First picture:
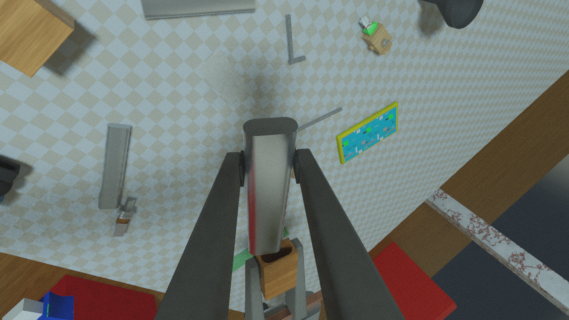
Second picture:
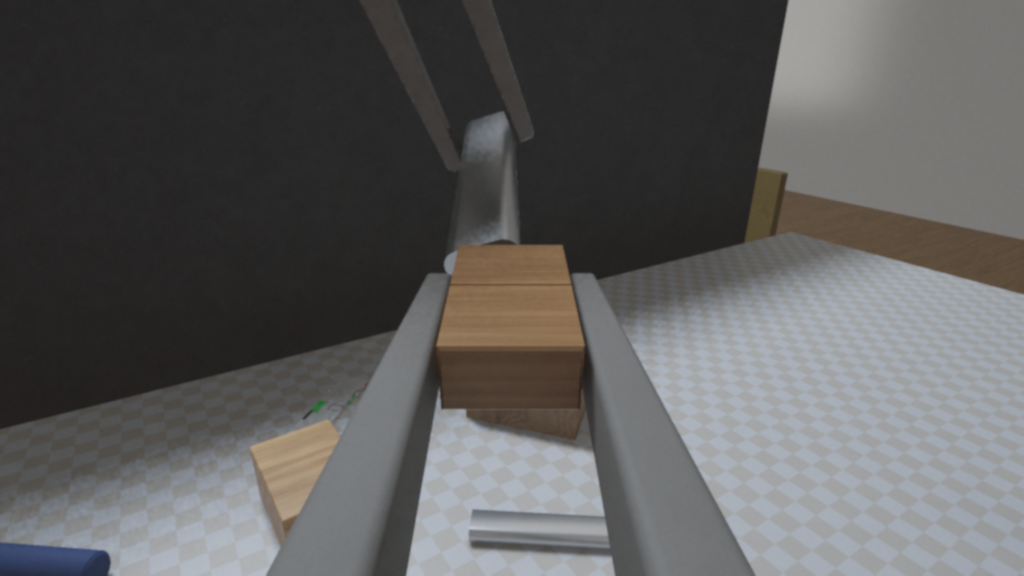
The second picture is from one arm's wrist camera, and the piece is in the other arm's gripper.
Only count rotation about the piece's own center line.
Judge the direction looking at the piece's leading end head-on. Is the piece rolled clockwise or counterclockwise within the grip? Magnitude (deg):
Clockwise, 6°
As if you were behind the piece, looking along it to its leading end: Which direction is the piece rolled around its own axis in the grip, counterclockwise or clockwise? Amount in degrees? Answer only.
Counterclockwise, 6°
